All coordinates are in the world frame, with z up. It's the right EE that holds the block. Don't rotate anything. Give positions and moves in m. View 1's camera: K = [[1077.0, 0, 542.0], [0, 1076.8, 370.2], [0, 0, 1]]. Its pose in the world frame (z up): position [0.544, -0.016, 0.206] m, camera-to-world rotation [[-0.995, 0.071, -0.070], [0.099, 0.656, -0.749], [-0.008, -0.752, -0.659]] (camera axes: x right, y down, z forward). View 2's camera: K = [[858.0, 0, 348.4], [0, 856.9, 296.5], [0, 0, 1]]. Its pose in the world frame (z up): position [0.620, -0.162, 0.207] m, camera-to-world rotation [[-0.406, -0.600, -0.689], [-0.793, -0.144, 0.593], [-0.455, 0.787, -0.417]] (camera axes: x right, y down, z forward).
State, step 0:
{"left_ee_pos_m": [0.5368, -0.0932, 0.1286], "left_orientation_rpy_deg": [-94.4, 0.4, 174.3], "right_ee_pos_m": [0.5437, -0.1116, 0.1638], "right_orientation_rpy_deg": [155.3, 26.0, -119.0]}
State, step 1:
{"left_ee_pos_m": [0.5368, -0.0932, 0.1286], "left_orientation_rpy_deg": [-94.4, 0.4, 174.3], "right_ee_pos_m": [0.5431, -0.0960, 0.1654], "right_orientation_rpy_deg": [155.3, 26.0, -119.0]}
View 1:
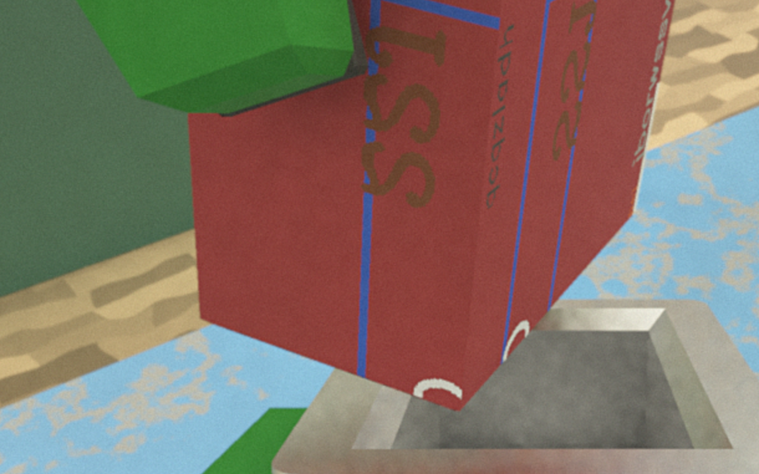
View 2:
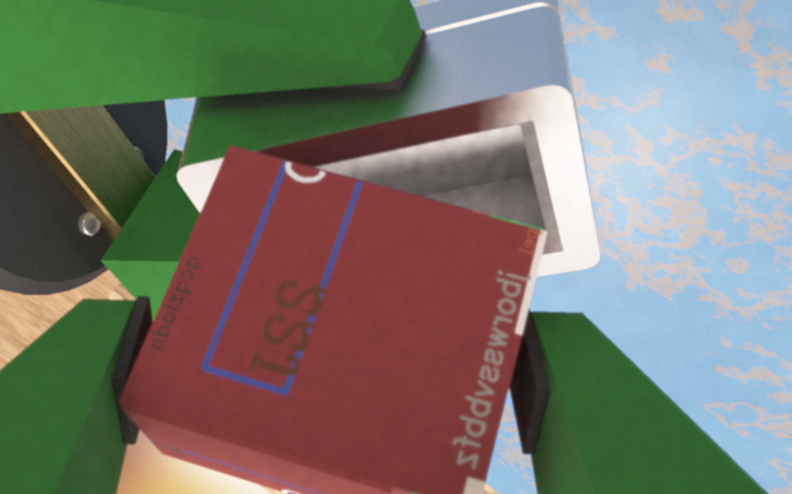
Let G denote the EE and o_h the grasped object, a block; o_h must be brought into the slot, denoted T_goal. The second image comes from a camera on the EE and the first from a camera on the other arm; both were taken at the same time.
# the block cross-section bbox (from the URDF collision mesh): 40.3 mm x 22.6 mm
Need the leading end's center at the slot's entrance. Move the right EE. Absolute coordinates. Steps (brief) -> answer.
Now at [0.5431, -0.0960, 0.1654]
Move by [-0.0081, 0.0056, -0.0078]
x: 0.5431 - 0.0081 = 0.5350
y: -0.0960 + 0.0056 = -0.0904
z: 0.1654 - 0.0078 = 0.1576
Answer: [0.5350, -0.0904, 0.1576]

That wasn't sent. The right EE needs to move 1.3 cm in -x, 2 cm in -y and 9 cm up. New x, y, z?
[0.5301, -0.1160, 0.2554]
